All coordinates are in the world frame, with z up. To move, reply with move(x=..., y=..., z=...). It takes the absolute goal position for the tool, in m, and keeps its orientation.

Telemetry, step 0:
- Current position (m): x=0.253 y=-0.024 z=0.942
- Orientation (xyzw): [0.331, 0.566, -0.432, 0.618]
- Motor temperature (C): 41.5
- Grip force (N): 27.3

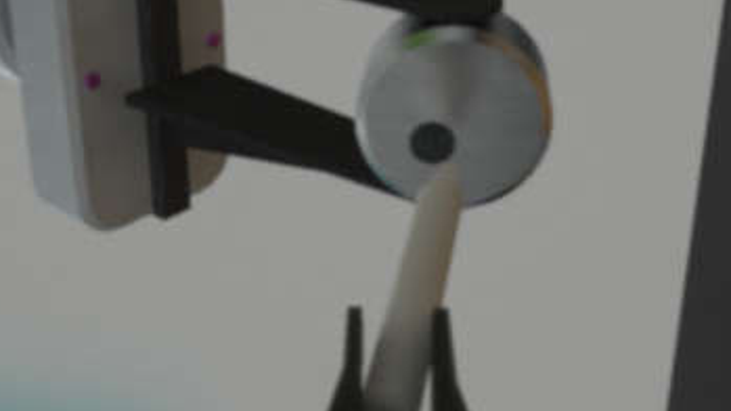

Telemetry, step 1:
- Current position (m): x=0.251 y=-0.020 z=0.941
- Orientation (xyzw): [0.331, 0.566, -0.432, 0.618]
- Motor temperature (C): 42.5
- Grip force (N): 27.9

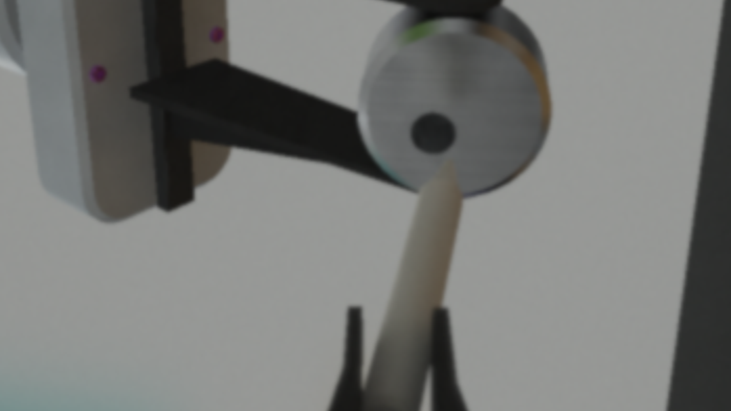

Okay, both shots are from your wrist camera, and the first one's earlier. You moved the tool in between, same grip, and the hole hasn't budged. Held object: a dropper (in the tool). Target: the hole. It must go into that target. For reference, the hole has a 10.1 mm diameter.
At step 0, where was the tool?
x=0.253 y=-0.024 z=0.942
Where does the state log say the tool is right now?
x=0.251 y=-0.020 z=0.941
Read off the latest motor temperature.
42.5 C
